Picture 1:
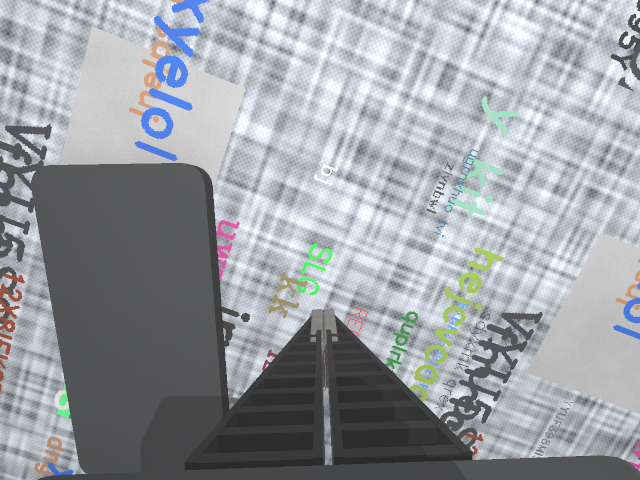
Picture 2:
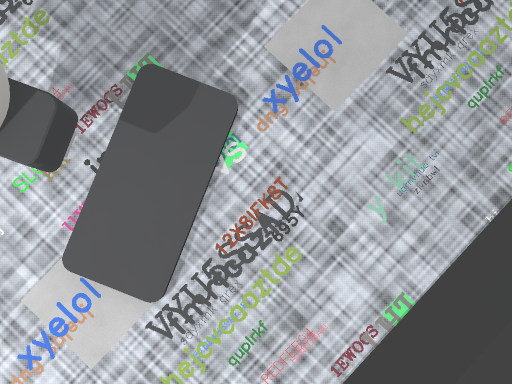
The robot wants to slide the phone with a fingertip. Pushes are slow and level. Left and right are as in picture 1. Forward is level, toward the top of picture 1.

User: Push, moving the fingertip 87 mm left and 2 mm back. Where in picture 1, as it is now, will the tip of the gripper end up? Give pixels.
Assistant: (140, 330)

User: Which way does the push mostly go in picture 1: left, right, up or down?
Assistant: left

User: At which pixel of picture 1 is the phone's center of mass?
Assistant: (142, 330)

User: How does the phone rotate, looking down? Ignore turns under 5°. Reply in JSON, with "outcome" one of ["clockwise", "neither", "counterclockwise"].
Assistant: {"outcome": "neither"}

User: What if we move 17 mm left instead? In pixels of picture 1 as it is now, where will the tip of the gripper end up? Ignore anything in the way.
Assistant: (287, 326)

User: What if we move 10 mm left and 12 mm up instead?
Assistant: (301, 339)
